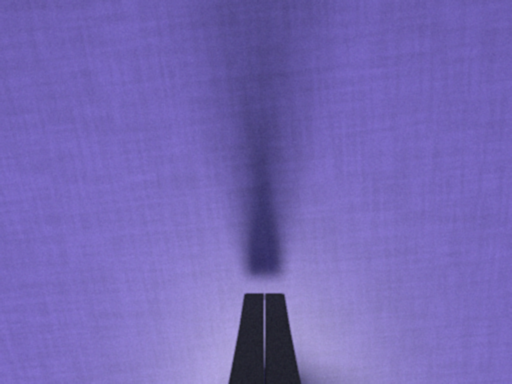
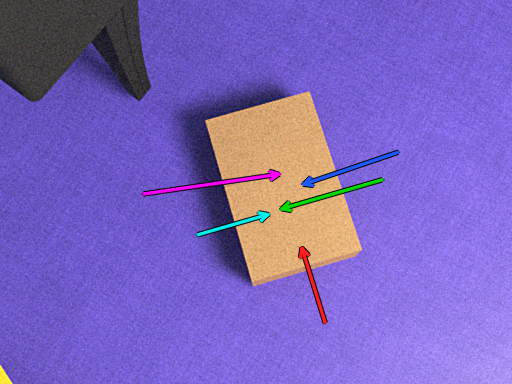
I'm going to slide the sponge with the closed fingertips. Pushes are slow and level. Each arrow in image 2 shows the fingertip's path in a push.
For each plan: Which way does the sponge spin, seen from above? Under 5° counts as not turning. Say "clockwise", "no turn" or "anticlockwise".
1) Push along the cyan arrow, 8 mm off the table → anticlockwise
